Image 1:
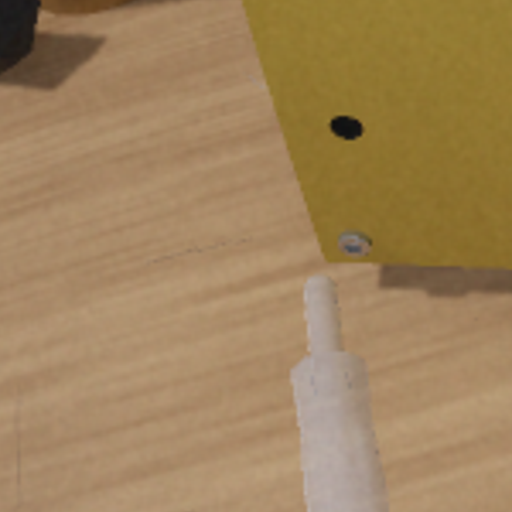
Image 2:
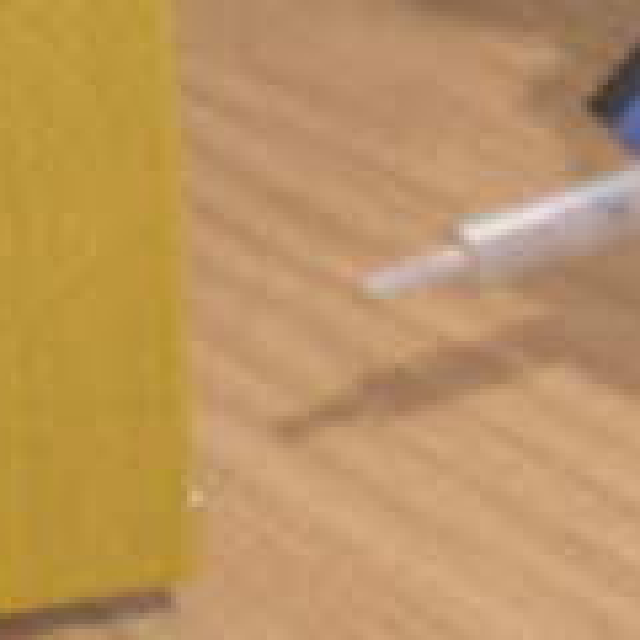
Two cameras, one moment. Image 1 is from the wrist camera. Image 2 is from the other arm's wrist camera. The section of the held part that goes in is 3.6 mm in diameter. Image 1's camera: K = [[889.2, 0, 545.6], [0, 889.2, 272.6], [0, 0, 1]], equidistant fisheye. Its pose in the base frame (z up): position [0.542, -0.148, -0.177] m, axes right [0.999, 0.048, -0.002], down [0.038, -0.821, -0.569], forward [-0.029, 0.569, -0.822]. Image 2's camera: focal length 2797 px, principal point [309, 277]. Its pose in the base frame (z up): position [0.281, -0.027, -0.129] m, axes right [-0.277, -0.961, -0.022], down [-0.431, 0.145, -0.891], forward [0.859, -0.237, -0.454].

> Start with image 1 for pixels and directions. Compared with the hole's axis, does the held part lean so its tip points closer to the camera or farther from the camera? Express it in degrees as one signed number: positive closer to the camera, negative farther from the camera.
-6
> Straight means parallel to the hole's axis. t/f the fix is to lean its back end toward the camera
false
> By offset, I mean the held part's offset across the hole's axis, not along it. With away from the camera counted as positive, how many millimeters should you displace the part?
-3.4 mm
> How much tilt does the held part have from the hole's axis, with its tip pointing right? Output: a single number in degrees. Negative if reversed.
-15
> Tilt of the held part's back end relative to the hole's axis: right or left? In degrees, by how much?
Right, 15 degrees
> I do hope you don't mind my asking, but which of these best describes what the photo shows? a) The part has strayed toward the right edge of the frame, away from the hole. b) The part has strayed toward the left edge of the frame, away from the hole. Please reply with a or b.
a
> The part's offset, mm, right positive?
1.2 mm
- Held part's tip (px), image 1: [319, 281]
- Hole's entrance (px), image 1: [346, 127]
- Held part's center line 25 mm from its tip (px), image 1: [346, 494]
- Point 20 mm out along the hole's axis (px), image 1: [311, 266]
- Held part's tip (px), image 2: [361, 294]
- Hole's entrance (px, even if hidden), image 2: [166, 290]
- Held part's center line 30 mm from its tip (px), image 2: [604, 213]
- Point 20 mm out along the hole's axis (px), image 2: [365, 260]
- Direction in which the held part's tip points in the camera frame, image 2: [-0.84, 0.27, -0.46]
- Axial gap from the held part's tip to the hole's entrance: 19.5 mm
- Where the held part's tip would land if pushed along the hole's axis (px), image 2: [168, 323]
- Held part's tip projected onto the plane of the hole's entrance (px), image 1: [350, 148]
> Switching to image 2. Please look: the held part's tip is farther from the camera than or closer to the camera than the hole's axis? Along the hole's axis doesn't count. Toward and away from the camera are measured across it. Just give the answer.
Farther
